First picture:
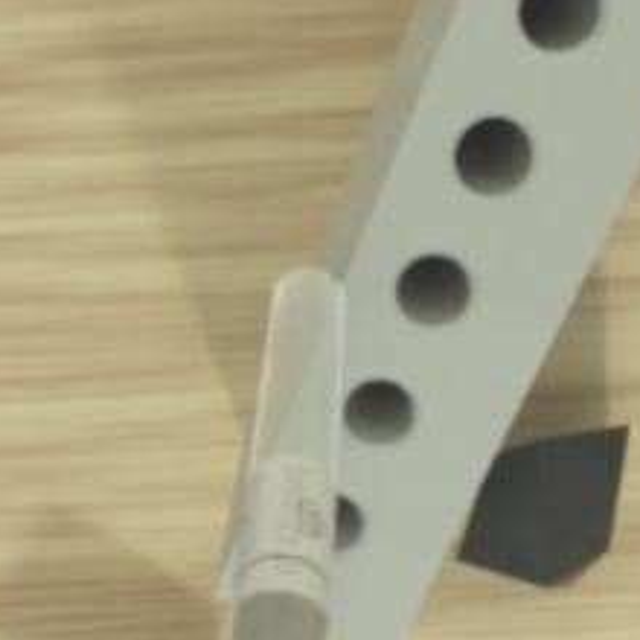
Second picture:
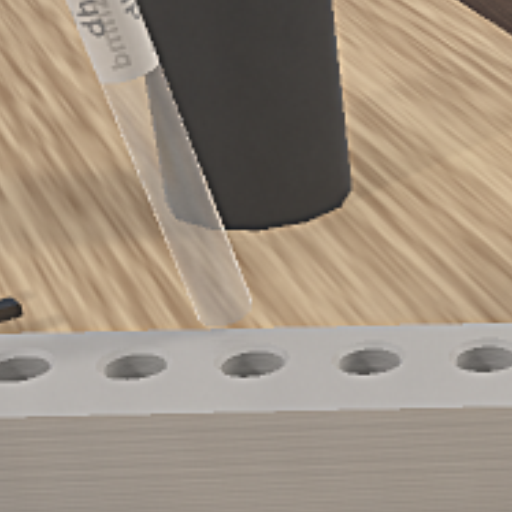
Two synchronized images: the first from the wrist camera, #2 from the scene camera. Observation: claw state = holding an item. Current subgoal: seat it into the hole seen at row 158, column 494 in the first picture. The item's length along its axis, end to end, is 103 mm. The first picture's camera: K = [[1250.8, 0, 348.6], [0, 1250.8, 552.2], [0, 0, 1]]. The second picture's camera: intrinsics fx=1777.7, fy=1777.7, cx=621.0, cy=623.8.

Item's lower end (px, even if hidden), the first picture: (309, 295)
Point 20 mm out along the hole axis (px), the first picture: (509, 186)
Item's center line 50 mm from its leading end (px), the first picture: (291, 485)
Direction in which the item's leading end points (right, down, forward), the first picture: [0.02, -0.64, 0.77]
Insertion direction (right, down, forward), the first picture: [0.00, -0.47, 0.88]
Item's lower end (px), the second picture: (226, 314)
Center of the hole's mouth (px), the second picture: (368, 357)
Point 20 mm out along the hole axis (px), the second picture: (358, 259)
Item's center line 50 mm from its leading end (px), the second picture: (130, 75)
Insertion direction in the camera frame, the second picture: [0.02, 0.82, 0.57]
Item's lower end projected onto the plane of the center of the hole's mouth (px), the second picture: (227, 319)
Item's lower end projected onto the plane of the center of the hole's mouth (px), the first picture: (309, 293)
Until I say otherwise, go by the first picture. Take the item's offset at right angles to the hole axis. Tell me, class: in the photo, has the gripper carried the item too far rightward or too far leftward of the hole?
It has carried it too far leftward.
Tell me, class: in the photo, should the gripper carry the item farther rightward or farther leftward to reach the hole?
It should carry it farther rightward.
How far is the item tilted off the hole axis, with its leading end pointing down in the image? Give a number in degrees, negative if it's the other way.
-12
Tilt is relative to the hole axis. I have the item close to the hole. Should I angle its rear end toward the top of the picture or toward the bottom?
Top
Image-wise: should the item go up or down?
Up
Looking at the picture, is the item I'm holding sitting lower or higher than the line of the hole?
lower
